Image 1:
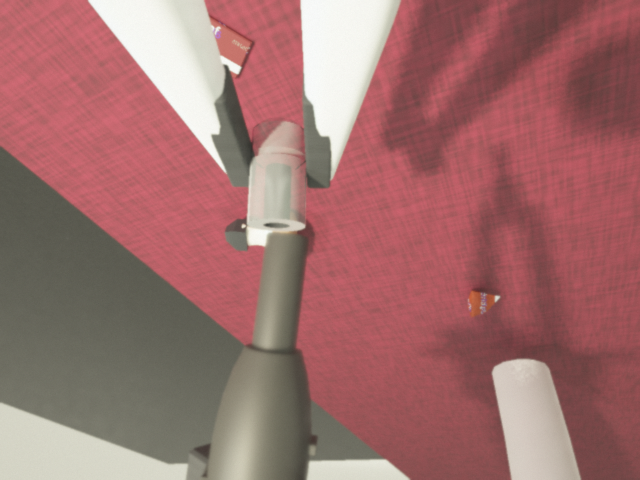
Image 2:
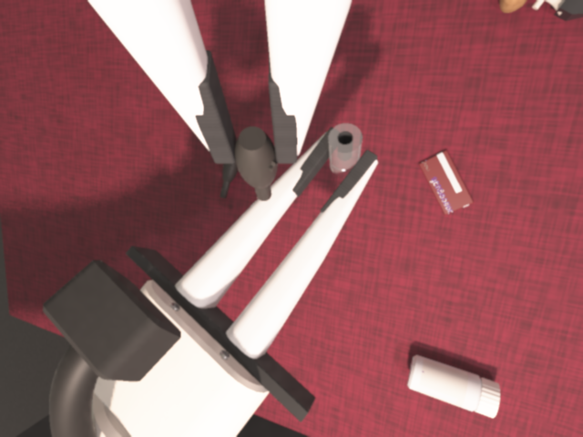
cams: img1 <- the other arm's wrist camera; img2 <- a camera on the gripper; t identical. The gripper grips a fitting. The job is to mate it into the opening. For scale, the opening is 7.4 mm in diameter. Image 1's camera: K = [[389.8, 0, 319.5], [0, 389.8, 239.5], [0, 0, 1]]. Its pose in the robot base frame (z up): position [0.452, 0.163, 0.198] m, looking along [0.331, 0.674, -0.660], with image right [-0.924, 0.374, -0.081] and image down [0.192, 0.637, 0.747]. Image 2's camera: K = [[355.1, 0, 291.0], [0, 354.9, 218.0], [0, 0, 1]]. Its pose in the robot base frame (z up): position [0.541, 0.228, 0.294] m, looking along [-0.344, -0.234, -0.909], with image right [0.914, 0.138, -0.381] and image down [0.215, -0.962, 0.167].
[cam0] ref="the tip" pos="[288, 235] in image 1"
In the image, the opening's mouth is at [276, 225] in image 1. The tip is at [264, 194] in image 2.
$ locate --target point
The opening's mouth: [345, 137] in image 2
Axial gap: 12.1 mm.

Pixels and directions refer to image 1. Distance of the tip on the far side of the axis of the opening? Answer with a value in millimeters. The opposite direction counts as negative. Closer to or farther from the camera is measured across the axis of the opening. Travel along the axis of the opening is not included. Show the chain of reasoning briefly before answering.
Image 1: tip at [288, 235], opening at [276, 225]
Image 2: tip at [264, 194], opening at [345, 137]
Let g be the gap along the axis, d the offset away from image 1's camera, and s the offset to the right in image 1
s ≈ 2.3 mm
In image 1 it looks 1.4 mm out along the axis: 0.98 g + 0.22 d = 1.4
In image 2 it looks -33.5 mm across the axis (right is positive): 0.66 d - 0.75 s = -33.5
Solving: g = 12.2 mm, d = -48.1 mm
Answer: -48.1
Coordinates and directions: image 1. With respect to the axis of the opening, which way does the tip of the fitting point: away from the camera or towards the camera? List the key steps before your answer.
Tip at [288, 235]
30 mm back along its center line: [262, 441]
If it were straight, that would be at [280, 449]
The difference has a component of 5.9 px away from the camera
At about 2.39 px/mm, that's 5.9 / 2.39 = 2.5 mm
Its back end leans asin(2.5 / 30) = 5° that way, so its tip points towards the camera
Answer: towards
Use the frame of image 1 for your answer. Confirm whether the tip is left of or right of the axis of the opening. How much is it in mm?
2.3 mm right
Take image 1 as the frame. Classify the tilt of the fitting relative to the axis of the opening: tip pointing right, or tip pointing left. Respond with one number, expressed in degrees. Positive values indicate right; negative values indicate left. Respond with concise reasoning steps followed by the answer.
Tip at [288, 235]
30 mm back along its center line: [262, 441]
If it were straight, that would be at [280, 449]
The difference has a component of 19.0 px left
At about 7.17 px/mm, that's 19.0 / 7.17 = 2.6 mm
Its back end leans asin(2.6 / 30) = 5° that way, so its tip points right
Answer: 5
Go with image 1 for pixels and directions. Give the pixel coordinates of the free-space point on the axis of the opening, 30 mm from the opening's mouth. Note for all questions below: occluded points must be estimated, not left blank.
[272, 336]
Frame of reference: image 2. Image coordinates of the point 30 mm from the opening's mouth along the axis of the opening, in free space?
[346, 98]
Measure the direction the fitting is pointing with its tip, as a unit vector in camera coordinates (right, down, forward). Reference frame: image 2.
[0.00, 0.30, 0.95]
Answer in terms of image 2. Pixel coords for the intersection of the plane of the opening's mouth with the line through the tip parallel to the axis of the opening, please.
[269, 204]
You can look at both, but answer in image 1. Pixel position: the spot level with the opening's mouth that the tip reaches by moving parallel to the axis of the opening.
[290, 160]
